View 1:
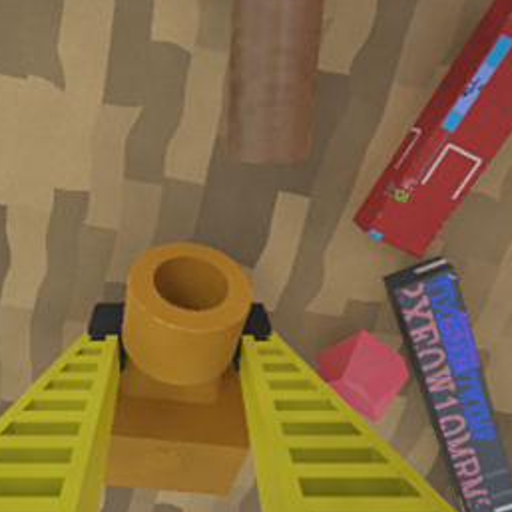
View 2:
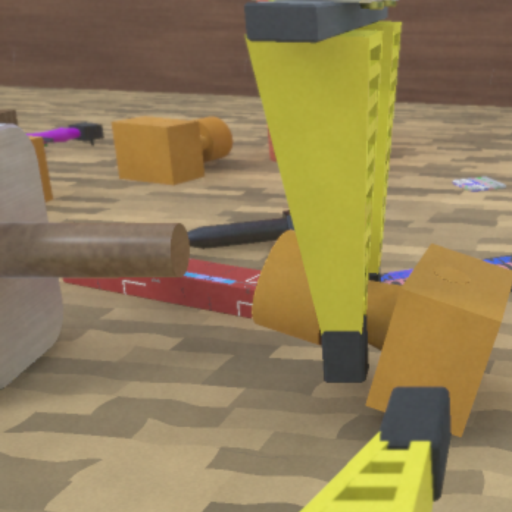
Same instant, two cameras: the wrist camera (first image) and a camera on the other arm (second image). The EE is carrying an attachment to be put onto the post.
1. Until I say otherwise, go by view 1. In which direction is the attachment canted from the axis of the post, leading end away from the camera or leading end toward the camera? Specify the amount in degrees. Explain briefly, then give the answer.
Leading end at x=191, y=282
50 mm back along its center line: x=161, y=412
If it were straight, that would be at x=189, y=463
The difference has a component of 40.2 px away from the camera
At about 2.93 px/mm, that's 40.2 / 2.93 = 13.7 mm
Its rear end leans asin(13.7 / 50) = 16° that way, so its leading end points toward the camera
Final answer: toward, 16 deg

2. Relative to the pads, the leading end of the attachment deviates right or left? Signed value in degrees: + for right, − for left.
8

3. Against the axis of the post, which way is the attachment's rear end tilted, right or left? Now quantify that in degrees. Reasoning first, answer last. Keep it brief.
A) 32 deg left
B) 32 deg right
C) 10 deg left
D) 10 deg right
Leading end at x=191, y=282
50 mm back along its center line: x=161, y=412
If it were straight, that would be at x=189, y=463
The difference has a component of 34.0 px left
At about 3.86 px/mm, that's 34.0 / 3.86 = 8.8 mm
Its rear end leans asin(8.8 / 50) = 10° that way, so its leading end points right
Final answer: C

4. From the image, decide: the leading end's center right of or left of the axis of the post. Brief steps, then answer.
Leading end at x=191, y=282, post at x=266, y=154
Gap along the axis ≈ 27.5 mm
Pushed straight on, it lands at x=192, y=151
Its miss has a component of 73.7 px left
Scale that way ≈ 5.46 px/mm
Offset = 73.7 / 5.46 = 13.5 mm
Final answer: left

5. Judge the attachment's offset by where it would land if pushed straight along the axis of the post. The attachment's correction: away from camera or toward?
Toward the camera.

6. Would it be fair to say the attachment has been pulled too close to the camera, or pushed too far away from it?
pushed
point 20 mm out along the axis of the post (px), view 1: x=259, y=255
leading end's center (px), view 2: x=273, y=276
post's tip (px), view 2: x=180, y=250
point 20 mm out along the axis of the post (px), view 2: x=255, y=250
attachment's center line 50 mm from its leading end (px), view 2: x=456, y=337
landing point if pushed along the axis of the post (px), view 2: x=164, y=277
